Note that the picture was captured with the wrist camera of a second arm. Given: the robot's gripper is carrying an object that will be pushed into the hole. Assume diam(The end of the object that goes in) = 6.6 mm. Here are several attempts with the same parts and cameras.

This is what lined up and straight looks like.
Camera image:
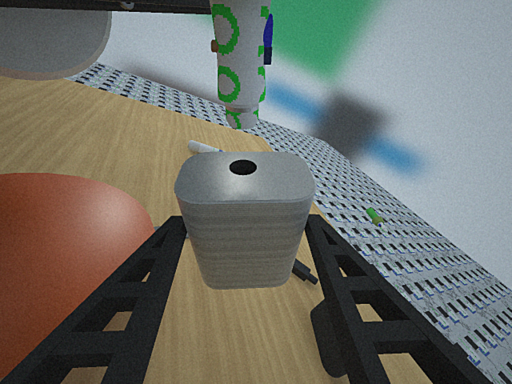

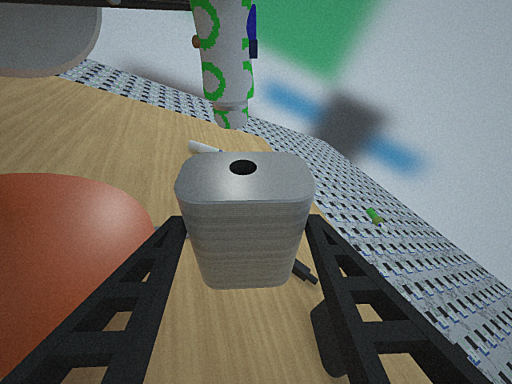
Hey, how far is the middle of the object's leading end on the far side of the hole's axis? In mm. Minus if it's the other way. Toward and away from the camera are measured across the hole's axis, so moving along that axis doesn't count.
-1.8

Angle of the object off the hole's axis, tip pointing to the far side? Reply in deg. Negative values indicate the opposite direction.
-2

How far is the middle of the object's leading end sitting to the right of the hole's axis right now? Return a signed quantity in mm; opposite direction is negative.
-2.1

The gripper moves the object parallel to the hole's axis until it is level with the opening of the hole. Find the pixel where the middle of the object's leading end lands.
[234, 171]

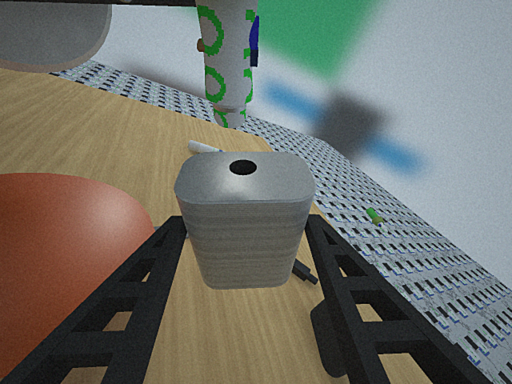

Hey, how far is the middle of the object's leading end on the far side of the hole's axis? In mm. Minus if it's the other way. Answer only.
+1.1

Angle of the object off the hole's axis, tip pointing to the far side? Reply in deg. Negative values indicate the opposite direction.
+4

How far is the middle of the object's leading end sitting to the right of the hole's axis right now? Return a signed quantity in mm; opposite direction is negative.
-2.5

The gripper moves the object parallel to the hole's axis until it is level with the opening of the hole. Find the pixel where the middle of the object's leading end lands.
[232, 164]

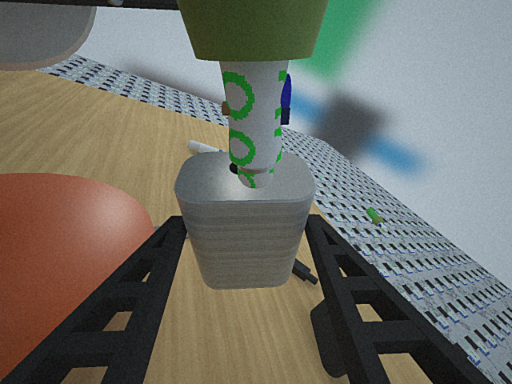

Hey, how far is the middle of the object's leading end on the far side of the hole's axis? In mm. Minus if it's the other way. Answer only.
-10.9

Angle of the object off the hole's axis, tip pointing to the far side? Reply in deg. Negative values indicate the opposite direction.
-4

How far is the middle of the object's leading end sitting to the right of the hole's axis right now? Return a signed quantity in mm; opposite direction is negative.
+2.7

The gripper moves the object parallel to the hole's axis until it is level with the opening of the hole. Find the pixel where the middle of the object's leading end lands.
[255, 197]

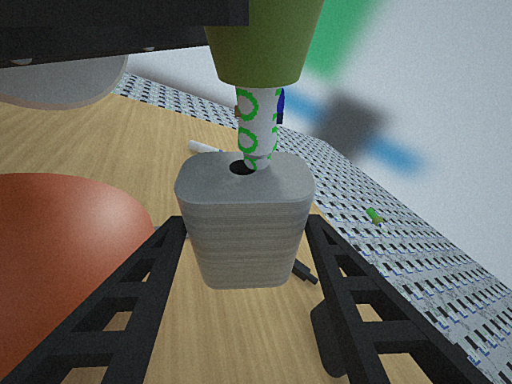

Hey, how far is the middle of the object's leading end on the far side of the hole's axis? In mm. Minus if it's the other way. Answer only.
+1.3

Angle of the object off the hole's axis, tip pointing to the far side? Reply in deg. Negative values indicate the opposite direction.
+2

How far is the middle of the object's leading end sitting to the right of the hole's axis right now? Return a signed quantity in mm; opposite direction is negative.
+3.4

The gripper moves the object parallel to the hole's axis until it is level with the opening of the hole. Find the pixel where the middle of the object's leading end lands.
[257, 164]

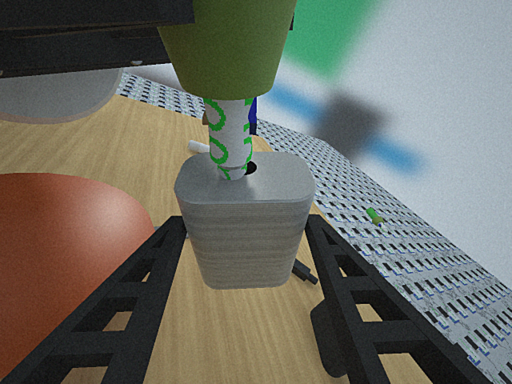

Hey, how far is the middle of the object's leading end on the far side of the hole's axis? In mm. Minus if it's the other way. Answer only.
-2.6

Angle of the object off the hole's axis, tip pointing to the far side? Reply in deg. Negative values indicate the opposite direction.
+5

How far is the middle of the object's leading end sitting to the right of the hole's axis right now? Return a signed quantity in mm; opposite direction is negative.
-2.5

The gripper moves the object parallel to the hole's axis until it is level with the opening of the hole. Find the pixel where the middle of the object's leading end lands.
[232, 173]

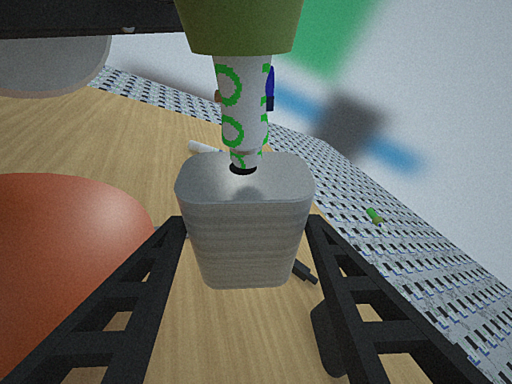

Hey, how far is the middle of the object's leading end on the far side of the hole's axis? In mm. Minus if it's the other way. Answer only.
-4.6

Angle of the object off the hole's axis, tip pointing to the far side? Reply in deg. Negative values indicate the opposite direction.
-1

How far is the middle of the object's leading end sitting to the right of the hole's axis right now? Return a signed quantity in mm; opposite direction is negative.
+0.8

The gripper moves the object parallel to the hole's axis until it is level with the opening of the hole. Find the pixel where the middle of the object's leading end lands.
[246, 178]

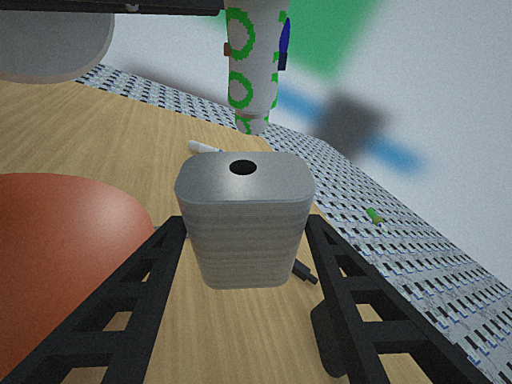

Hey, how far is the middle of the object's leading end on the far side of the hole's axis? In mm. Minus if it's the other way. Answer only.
-1.7

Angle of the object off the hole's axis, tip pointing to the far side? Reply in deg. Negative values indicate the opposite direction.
+3

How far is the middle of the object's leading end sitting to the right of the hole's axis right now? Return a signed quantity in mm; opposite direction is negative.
+1.8

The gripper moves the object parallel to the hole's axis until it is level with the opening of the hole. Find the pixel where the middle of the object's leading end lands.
[250, 171]
